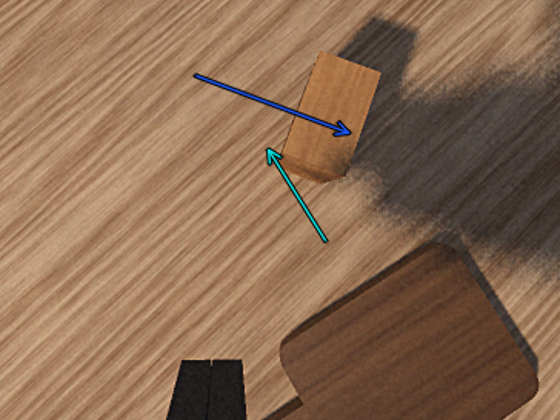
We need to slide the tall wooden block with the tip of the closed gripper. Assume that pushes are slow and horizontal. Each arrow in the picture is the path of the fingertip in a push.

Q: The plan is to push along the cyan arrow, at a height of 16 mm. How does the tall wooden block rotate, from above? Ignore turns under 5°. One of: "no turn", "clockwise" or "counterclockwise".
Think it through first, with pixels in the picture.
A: The push goes from [325, 240] to [268, 149].
In the picture, it goes mostly up.
The center of mass is at [320, 126]. Projected to the push's height, it's at [314, 134].
The push's line passes left of the center of mass.
Pushing up, left of the center of mass, turns it clockwise.
Answer: clockwise
